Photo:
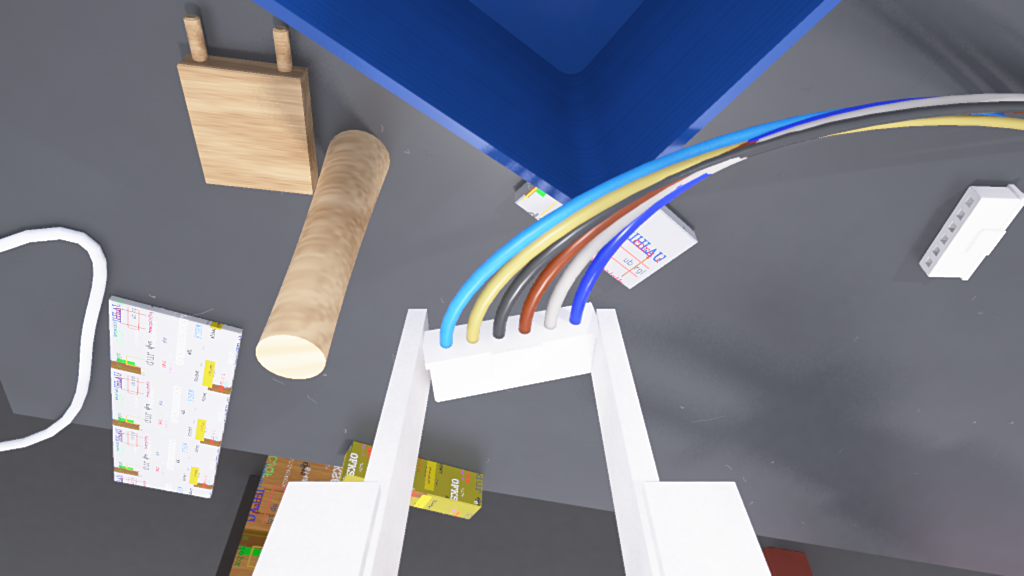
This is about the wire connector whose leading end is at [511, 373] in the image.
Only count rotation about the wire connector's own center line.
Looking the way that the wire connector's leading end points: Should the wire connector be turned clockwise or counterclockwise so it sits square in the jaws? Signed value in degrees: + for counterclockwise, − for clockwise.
-13

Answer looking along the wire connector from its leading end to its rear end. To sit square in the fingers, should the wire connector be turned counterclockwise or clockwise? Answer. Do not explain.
counterclockwise

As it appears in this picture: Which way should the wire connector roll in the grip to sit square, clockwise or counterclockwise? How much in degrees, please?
13° clockwise
